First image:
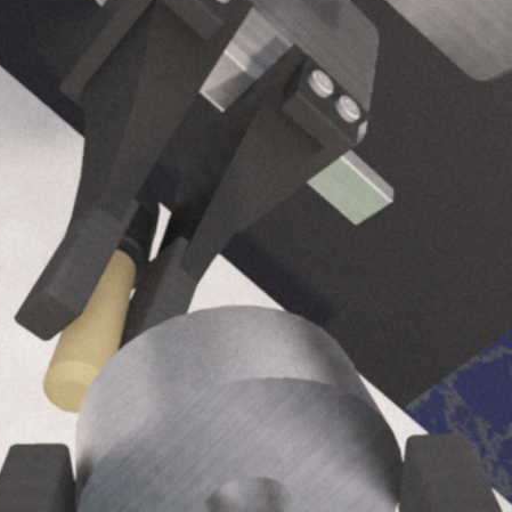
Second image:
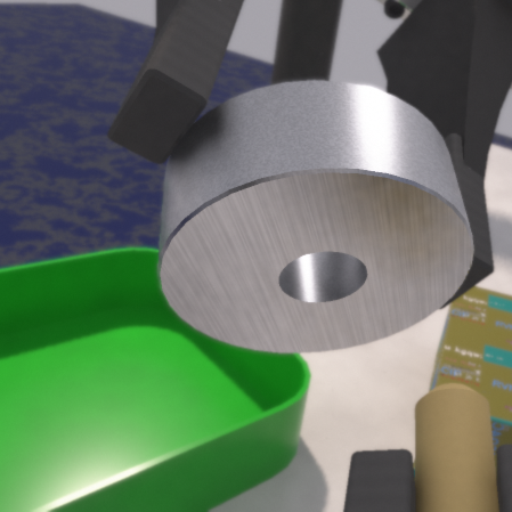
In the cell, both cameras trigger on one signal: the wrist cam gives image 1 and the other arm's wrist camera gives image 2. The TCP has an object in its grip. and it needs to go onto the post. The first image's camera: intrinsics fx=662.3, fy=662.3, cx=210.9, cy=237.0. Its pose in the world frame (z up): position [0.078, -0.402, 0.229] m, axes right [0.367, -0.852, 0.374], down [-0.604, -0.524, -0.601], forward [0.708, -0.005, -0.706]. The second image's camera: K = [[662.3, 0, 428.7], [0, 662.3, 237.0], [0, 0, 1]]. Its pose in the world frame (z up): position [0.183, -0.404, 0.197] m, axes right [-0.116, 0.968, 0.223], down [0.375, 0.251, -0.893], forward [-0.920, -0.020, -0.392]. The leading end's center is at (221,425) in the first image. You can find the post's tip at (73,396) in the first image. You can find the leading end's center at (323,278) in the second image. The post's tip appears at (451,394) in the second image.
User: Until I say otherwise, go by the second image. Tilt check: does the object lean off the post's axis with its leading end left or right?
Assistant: right

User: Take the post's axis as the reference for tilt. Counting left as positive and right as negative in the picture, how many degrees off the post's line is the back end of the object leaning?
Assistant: 10°

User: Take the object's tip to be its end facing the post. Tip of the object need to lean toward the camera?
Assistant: Yes

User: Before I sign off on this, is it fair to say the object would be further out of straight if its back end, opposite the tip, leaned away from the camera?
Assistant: No

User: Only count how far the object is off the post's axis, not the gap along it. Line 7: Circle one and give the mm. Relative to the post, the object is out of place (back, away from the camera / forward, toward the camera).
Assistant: Forward, toward the camera, 12.2 mm

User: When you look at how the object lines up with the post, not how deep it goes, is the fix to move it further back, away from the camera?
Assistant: Yes

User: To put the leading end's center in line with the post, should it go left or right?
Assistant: right

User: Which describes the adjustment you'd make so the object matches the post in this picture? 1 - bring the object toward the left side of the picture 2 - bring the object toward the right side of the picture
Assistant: 2
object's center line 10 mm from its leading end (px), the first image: (240,492)
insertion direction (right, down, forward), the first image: [0.01, -0.44, 0.90]
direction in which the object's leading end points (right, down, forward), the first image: [-0.18, -0.44, 0.88]
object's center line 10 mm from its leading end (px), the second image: (316,208)
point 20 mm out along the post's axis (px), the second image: (444,265)
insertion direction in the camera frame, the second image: [0.02, 0.72, -0.69]
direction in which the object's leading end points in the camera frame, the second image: [0.18, 0.78, -0.60]
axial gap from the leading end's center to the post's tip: 7.0 mm
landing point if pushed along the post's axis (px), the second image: (317,330)
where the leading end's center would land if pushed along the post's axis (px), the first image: (221,387)

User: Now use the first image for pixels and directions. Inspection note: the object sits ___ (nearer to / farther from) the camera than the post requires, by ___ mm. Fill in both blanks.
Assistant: Nearer to, 4.6 mm

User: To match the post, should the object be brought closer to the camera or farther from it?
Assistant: Farther
